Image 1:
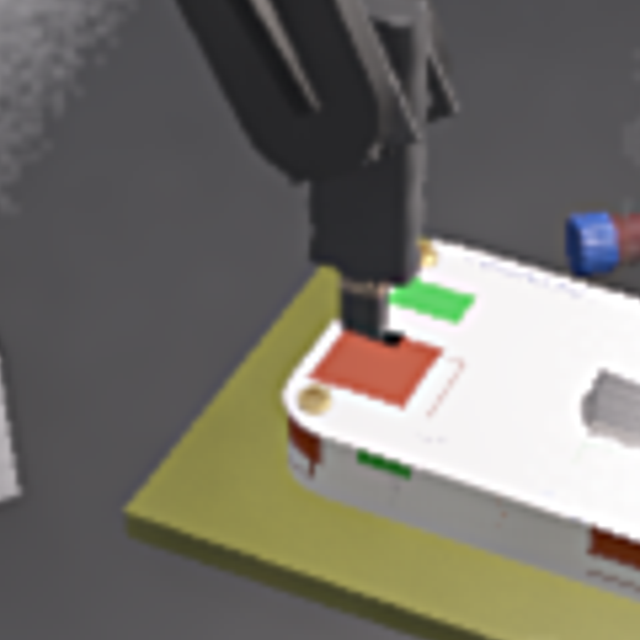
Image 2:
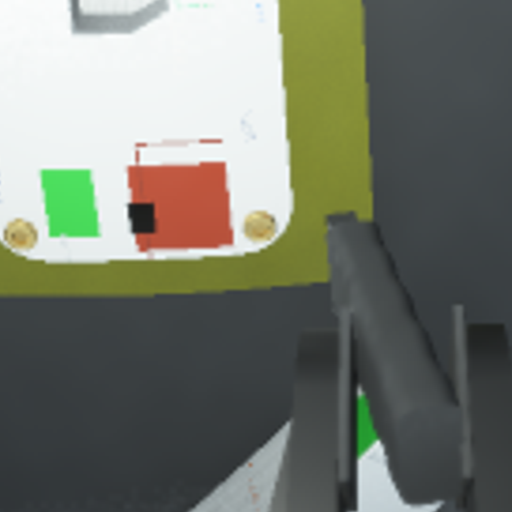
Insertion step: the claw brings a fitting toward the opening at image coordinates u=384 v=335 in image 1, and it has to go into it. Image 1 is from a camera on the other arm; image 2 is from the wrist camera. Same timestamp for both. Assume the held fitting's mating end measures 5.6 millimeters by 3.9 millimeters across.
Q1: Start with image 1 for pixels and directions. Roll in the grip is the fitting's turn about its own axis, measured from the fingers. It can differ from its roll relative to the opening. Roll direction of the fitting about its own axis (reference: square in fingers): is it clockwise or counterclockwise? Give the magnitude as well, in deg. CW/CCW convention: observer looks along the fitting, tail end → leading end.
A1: Can't tell exactly from this view: somewhere between 14° clockwise and 14° counterclockwise. I'd look again from closer, or from another side.

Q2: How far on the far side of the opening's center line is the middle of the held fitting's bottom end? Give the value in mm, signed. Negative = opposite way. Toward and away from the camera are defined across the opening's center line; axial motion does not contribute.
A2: -30

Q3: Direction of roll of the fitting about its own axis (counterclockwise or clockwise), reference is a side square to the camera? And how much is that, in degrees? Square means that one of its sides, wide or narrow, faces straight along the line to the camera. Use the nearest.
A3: Can't tell exactly from this view: probably between 47° clockwise and 6° counterclockwise. I'd look again from closer, or from another side.

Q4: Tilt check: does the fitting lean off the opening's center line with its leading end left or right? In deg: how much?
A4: 0°

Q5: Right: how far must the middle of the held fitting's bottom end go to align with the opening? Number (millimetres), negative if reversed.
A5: 3

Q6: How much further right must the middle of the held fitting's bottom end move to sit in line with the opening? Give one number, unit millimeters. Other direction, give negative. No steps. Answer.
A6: 3

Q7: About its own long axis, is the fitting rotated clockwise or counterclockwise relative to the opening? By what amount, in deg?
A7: Hard to tell from this view: probably between 21° clockwise and 7° counterclockwise. I'd look again from closer, or from another side.
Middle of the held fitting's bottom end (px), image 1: [364, 327]
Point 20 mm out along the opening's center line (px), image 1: [386, 229]
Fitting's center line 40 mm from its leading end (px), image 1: [367, 66]
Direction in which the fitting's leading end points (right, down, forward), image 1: [-0.08, 0.71, 0.70]
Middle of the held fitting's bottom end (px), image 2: [341, 229]
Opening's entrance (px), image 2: [141, 218]
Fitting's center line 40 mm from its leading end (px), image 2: [409, 405]
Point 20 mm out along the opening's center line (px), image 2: [138, 281]
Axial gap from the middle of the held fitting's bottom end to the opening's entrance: 26 mm
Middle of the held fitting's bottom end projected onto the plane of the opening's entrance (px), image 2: [314, 154]
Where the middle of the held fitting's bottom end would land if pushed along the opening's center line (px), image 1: [362, 469]

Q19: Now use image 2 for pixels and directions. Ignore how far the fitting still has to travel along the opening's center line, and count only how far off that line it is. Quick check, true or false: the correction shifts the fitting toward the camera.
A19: False

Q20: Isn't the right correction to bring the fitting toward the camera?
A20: No
